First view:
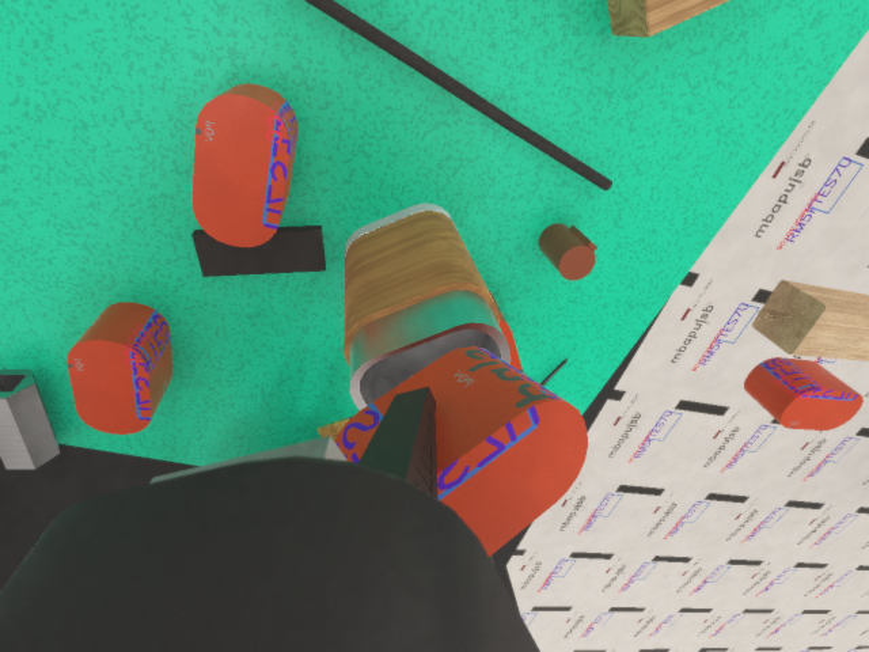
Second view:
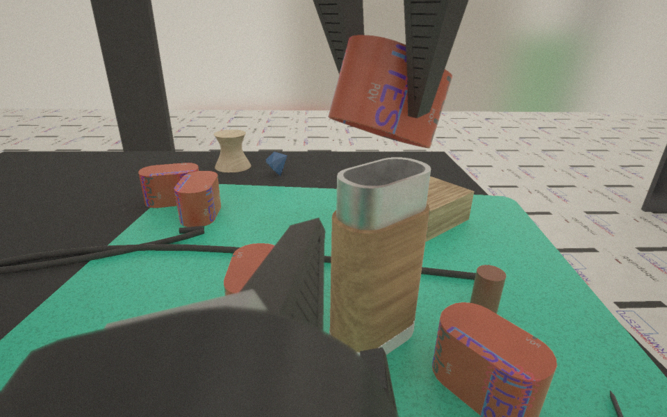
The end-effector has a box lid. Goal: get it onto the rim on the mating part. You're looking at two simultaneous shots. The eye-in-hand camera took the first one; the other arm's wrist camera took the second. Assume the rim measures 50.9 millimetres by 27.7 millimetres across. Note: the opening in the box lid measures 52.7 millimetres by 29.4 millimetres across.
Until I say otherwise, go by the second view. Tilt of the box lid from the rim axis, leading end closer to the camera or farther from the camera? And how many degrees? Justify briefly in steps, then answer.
If it were straight, the box lid would be seen about 75° from end-on
It's seen about 93° from end-on
Its rear end leans 93 - 75 = 18° farther from the camera, so its leading end points closer to the camera
Answer: closer, 18 degrees
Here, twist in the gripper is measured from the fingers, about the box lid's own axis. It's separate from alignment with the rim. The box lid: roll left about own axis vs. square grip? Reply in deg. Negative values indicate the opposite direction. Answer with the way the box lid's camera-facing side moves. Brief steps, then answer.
Across its leading end, its midline runs from [357, 128] to [407, 139]
Square in the fingers, that would run from [356, 128] to [408, 139]
So it's rolled about 1° left
Answer: 1
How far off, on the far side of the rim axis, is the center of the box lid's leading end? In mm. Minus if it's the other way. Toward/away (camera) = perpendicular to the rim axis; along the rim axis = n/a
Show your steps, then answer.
The second view: leading end at [380, 133], rim at [385, 171]
The first view: leading end at [424, 423], rim at [430, 375]
Let g be the gap along the axis, d the offset away from the second view's camera, and s the offset to the right in the second view
s ≈ -3.4 mm
In the second view it looks 16.8 mm out along the axis: 0.94 g + 0.34 d = 16.8
In the first view it looks 12.3 mm out along the axis: 0.63 g - 0.62 d + 0.47 s = 12.3
Solving: g = 19.0 mm, d = -3.1 mm
Answer: -3.1
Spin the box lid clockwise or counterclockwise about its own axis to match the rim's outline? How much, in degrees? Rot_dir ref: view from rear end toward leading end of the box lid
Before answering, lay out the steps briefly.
Across its leading end, its midline runs from [357, 128] to [407, 139]
Matched to the rim, that would run from [357, 128] to [407, 139]
So it's rolled about 0°
Answer: 0 degrees
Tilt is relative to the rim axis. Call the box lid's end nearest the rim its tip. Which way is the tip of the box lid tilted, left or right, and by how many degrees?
Left, 12 degrees
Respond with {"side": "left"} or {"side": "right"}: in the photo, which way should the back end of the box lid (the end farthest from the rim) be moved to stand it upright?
{"side": "left"}
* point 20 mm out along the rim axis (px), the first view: [441, 420]
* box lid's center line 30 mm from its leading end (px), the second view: [400, 67]
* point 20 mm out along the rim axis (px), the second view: [388, 130]
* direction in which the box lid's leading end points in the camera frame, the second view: [-0.27, 0.95, 0.15]
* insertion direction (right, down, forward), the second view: [-0.02, 0.90, 0.43]
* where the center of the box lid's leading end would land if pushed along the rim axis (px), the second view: [378, 173]
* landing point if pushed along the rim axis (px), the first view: [416, 380]
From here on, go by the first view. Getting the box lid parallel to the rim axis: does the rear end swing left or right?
left
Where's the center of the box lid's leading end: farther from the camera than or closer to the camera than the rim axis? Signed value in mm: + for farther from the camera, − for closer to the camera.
0.7
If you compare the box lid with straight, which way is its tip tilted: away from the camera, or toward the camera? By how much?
Away from the camera, 7 degrees
